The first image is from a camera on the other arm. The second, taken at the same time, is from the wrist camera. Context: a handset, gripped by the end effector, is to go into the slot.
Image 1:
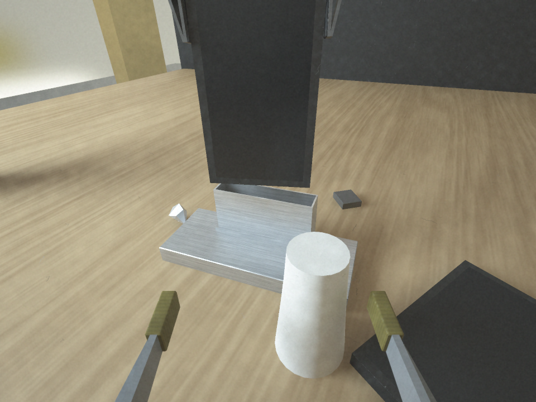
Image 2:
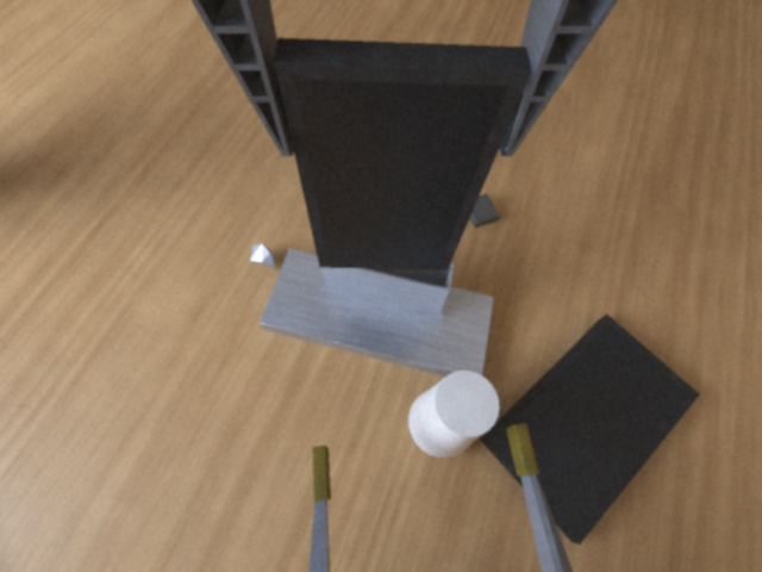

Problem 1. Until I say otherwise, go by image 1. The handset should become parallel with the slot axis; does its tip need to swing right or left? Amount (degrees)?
right, 1.0°
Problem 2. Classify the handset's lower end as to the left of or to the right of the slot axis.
left
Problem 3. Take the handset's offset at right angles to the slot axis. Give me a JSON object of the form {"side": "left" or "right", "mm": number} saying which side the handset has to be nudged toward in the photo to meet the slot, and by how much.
{"side": "right", "mm": 2.9}
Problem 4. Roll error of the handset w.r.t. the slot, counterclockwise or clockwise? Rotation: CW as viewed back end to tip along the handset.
counterclockwise
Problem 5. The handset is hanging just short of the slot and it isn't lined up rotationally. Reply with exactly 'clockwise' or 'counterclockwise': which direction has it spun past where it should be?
counterclockwise
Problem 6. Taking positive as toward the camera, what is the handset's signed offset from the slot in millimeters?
+5.9 mm
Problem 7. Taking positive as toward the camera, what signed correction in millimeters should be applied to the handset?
-5.9 mm
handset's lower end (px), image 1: [260, 181]
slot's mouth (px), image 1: [264, 192]
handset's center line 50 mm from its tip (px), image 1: [258, 112]
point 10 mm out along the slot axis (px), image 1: [264, 180]
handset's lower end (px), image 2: [384, 260]
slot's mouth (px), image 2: [386, 261]
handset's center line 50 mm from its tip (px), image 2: [389, 208]
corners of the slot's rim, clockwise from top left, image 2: [329, 236], [452, 265], [447, 288], [321, 258]
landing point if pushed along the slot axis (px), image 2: [383, 270]
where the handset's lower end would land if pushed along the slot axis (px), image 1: [260, 196]
